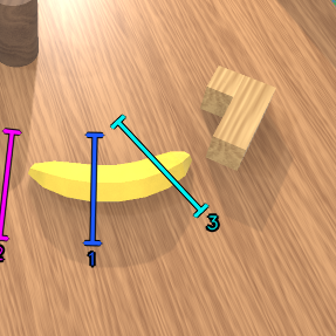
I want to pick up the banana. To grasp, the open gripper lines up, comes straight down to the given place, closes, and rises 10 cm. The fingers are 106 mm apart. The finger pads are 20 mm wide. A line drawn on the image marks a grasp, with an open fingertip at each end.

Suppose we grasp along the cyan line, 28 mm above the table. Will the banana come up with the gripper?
No
